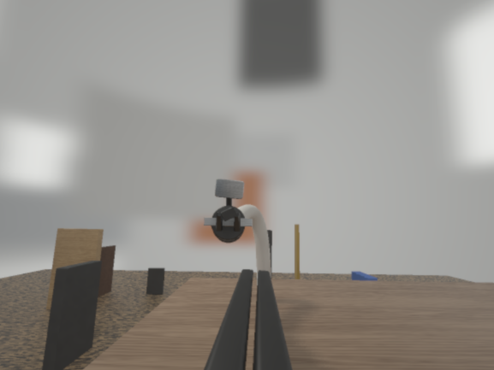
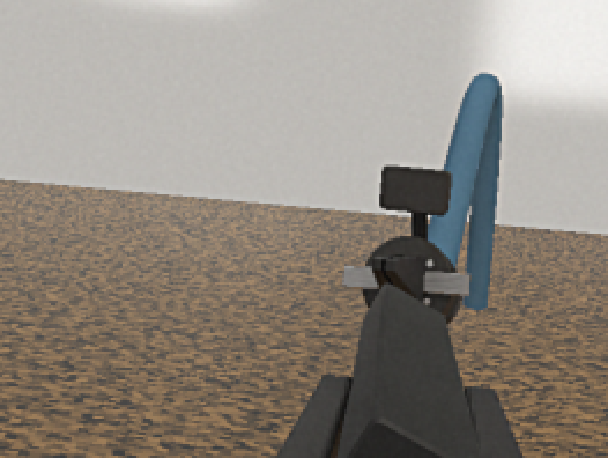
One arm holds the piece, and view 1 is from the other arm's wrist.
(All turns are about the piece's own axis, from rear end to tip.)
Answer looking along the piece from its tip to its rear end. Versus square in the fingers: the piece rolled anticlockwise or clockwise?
anticlockwise
